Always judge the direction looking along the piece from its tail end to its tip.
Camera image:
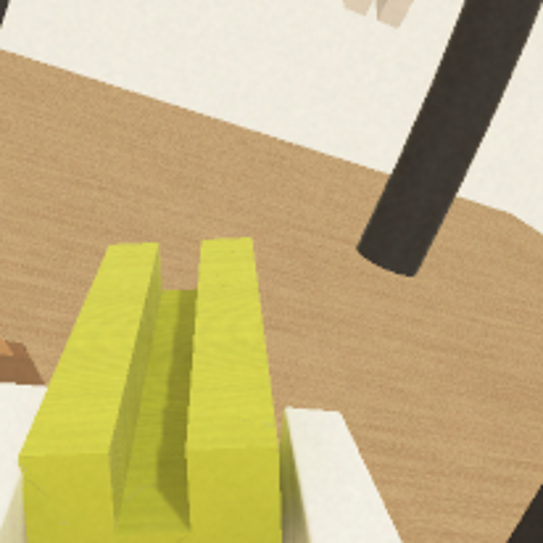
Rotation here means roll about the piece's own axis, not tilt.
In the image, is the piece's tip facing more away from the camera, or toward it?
away
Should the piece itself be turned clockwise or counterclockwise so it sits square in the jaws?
clockwise
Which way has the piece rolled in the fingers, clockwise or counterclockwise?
counterclockwise
